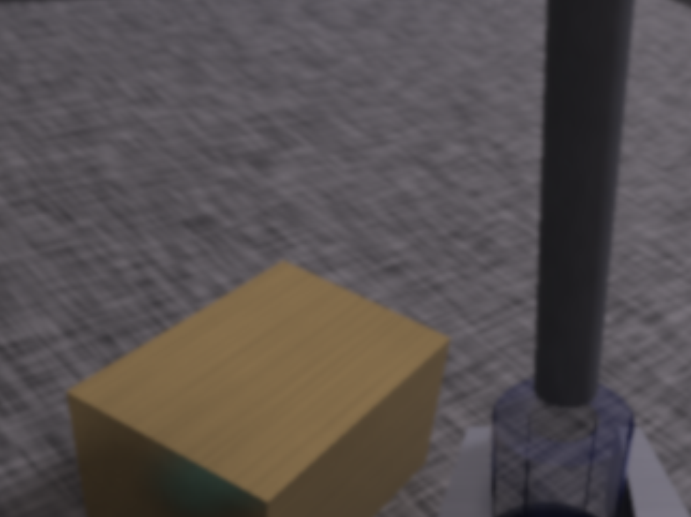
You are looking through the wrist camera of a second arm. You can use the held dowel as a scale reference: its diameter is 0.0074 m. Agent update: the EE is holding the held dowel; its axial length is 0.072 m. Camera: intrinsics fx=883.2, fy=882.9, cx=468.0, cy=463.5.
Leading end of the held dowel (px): (565, 388)
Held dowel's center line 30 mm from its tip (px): (582, 125)
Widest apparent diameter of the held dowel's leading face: 65 px
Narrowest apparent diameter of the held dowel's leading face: 38 px
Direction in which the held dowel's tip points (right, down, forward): [0.02, 0.75, 0.67]
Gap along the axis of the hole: 0.0026 m
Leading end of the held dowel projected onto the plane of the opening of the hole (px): (564, 405)
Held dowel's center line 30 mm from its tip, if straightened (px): (590, 127)

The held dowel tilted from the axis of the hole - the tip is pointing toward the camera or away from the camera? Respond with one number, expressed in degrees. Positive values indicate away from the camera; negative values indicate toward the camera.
-1

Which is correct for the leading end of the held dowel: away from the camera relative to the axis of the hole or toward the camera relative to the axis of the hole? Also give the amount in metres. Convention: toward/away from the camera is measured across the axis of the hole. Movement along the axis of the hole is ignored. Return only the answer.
Away, 0.0022 m

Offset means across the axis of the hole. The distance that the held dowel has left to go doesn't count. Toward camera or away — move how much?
2.2 mm toward the camera.

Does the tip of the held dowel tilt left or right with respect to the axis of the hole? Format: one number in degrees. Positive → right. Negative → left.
1

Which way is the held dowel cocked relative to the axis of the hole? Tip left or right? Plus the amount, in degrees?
Right, 1°
